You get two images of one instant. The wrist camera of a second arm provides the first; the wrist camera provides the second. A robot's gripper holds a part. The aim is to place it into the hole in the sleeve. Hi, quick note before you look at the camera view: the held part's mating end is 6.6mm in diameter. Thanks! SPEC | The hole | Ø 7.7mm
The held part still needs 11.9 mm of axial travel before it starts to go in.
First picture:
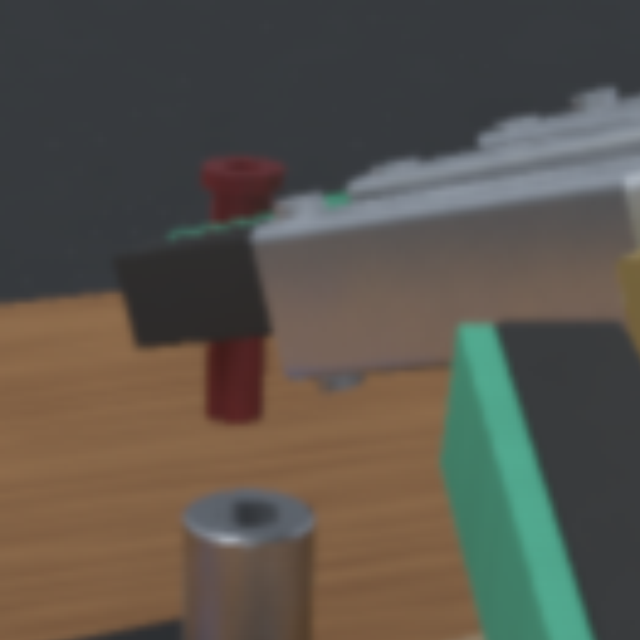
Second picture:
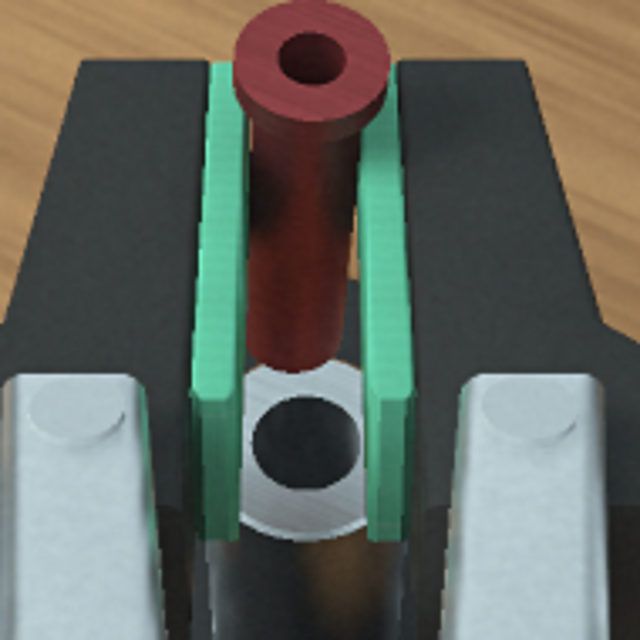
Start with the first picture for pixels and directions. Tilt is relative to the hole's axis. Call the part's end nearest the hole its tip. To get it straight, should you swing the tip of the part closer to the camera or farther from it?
farther
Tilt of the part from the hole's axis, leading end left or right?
left
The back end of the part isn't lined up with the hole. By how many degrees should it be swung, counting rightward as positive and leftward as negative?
-2°
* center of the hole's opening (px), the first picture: (249, 513)
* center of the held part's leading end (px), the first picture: (233, 414)
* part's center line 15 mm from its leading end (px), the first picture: (238, 284)
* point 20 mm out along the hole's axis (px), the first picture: (250, 346)
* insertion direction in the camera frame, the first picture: [0.03, 0.92, 0.38]
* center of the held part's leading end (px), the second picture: (292, 331)
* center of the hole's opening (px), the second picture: (306, 442)
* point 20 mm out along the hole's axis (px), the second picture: (306, 281)
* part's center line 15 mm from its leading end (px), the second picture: (302, 197)
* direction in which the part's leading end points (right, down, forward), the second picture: [-0.04, 0.59, 0.81]
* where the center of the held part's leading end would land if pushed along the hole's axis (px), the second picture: (293, 423)
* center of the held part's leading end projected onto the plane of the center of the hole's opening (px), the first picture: (233, 512)
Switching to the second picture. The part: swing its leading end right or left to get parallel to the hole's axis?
right
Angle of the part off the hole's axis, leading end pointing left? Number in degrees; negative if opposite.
2
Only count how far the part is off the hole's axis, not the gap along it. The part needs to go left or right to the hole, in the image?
Right
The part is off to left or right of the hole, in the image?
Left
